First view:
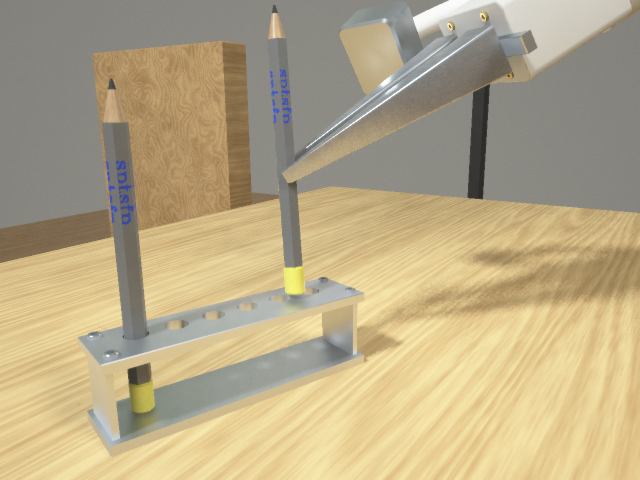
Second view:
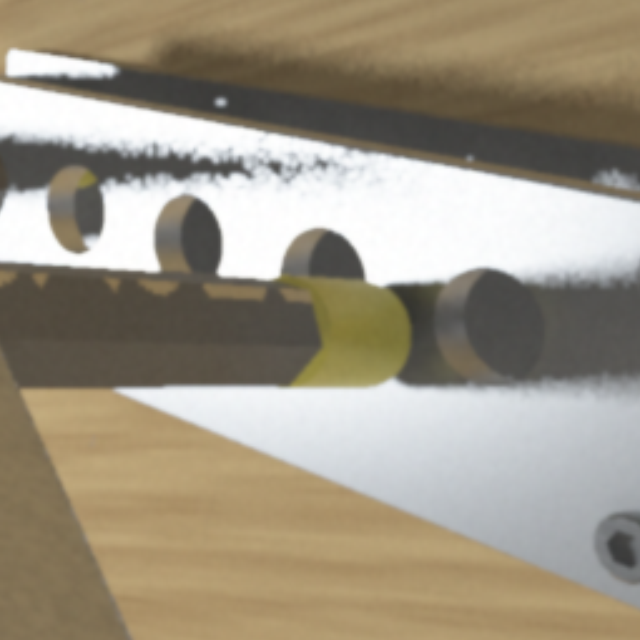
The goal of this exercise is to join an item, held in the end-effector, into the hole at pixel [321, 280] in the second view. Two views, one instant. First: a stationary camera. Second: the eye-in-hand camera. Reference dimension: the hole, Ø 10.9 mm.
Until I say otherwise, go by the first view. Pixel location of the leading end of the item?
[295, 293]

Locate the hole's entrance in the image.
[279, 298]

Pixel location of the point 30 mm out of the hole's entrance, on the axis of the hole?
[277, 241]

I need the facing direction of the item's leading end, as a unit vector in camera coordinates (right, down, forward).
[0.07, 0.99, 0.12]

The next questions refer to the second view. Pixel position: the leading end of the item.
[368, 334]

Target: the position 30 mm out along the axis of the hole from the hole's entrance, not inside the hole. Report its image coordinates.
[100, 308]

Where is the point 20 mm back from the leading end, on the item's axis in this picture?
[233, 330]

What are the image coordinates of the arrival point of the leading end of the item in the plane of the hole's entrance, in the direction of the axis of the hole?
[381, 332]

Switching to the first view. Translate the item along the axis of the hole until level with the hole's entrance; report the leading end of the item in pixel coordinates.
[295, 297]

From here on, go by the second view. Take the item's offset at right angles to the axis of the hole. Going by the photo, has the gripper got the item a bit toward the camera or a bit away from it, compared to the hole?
A bit toward the camera, 5.9 mm.

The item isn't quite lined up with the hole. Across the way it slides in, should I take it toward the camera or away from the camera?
away

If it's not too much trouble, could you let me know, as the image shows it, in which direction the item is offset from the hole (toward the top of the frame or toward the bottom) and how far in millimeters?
Toward the bottom of the frame, 5.9 mm

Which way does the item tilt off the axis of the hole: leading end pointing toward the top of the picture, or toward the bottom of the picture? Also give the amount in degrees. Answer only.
Down, 6.6°

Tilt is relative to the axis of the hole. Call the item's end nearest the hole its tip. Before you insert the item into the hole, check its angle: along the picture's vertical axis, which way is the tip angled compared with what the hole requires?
Down

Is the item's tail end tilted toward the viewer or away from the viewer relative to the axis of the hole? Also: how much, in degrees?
Toward, 4.4°

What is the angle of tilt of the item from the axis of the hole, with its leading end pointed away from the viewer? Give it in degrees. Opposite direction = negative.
4.4

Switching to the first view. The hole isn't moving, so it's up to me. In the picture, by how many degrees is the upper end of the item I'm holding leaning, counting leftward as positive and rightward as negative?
2.8°

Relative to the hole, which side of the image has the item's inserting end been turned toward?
Right
